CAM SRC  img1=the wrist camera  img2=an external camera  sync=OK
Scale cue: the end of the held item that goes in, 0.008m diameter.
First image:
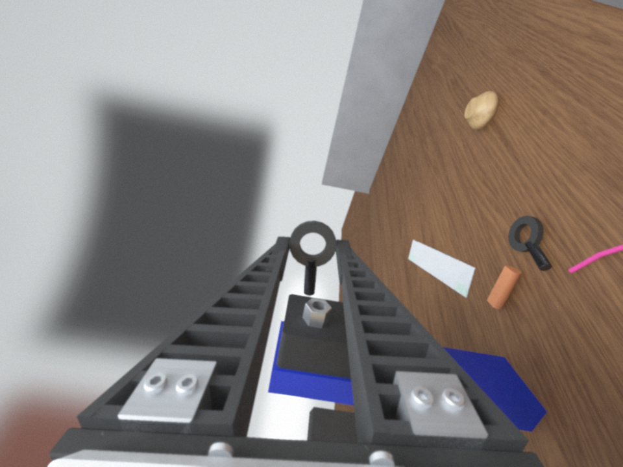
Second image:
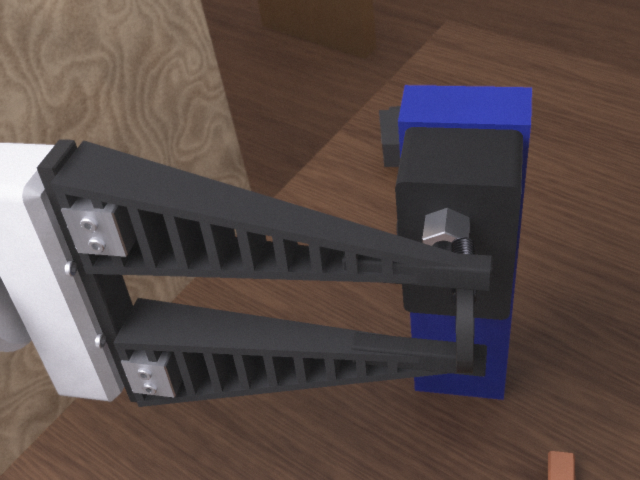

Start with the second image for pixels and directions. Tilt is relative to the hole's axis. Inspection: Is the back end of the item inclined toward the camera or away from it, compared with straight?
The back end is inclined 7° toward the camera.
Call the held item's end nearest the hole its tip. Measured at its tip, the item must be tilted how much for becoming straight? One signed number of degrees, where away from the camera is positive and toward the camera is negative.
-7°
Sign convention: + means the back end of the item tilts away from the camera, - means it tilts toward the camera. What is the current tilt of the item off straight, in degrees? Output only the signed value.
-7
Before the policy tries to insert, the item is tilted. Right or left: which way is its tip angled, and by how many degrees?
Left, 4 degrees
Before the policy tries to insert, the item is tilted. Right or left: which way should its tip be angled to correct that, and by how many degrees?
Right, 4 degrees
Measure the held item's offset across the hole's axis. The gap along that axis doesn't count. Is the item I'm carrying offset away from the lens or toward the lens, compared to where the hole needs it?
It's offset toward the lens.
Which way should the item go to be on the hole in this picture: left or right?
left
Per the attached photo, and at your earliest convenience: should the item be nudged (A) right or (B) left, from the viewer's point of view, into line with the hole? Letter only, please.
B
